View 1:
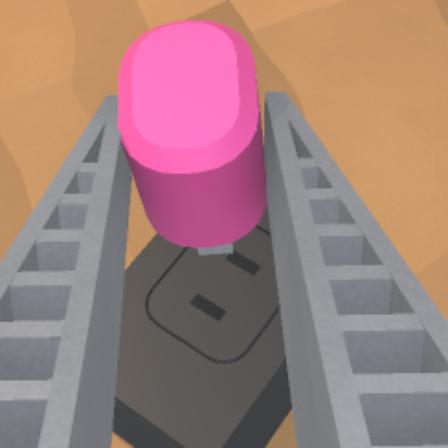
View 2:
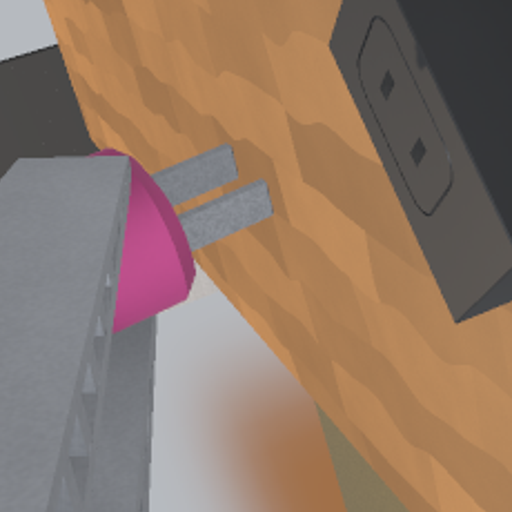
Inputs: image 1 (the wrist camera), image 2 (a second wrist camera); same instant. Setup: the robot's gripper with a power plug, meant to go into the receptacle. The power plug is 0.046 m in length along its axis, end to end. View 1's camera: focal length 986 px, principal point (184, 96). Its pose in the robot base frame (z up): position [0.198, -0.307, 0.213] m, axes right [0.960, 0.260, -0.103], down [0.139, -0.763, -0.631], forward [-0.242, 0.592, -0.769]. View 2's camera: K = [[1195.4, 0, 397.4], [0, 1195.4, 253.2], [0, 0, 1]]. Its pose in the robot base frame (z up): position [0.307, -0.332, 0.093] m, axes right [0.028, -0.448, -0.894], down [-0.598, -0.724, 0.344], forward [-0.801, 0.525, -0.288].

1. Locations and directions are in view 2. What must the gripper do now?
Swing the power plug's rear end 4 degrees up in the image and 4 degrees away from the camera, pivoting on its leading end. Roll it 38 degrees clockwise, as seen from its rear end. Shift the power plug 0.9 mm up in the image and 1.0 mm away from the camera. Then guide it straight in.
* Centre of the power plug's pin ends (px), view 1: (214, 220)
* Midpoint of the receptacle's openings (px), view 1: (225, 284)
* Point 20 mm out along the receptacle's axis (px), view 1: (218, 235)
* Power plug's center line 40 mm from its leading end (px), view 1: (189, 104)
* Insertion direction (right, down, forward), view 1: [0.10, 0.63, 0.77]
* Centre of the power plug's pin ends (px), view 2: (251, 177)
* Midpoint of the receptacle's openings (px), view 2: (402, 118)
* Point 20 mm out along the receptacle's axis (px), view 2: (291, 157)
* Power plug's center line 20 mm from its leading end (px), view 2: (135, 228)
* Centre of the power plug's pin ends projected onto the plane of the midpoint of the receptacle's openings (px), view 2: (406, 123)
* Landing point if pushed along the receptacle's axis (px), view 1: (225, 290)
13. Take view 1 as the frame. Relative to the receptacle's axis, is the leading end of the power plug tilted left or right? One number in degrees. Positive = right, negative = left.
2
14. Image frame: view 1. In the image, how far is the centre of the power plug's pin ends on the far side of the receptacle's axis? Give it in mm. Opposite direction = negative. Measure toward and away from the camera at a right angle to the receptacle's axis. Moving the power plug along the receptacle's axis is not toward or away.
-1.4
